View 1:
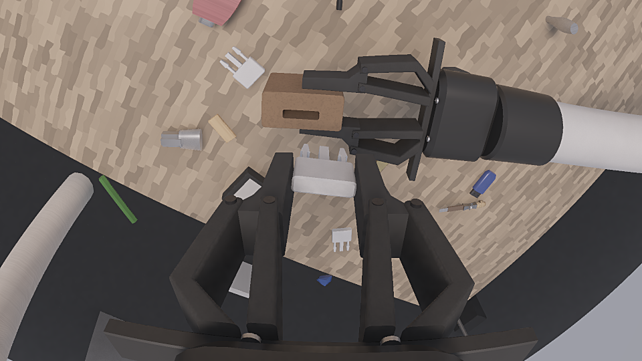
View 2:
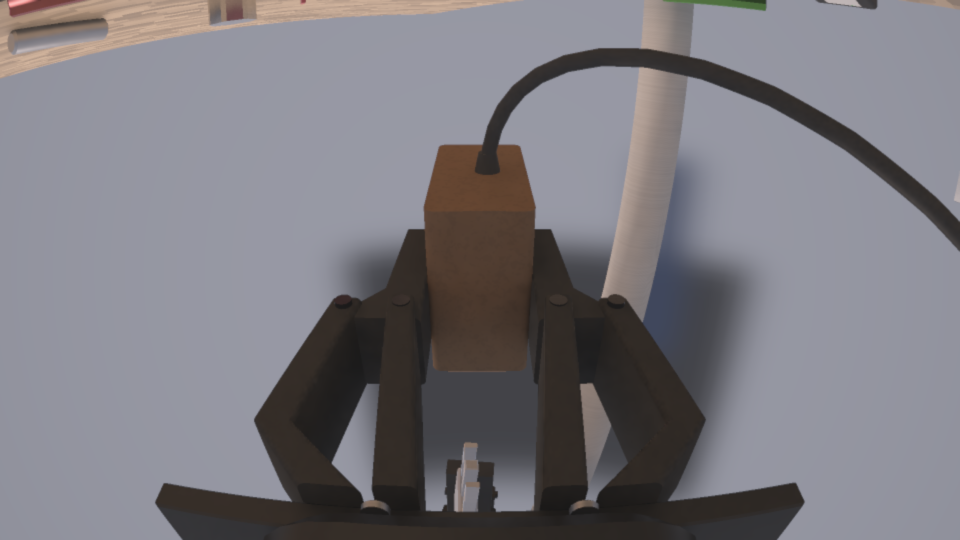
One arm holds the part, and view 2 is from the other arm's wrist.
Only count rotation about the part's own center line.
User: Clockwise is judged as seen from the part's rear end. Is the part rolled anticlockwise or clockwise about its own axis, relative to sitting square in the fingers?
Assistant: clockwise
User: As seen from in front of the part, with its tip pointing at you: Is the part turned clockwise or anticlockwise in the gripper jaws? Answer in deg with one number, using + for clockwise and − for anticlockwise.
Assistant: -6
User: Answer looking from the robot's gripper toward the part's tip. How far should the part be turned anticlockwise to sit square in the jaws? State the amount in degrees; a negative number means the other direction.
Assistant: 6
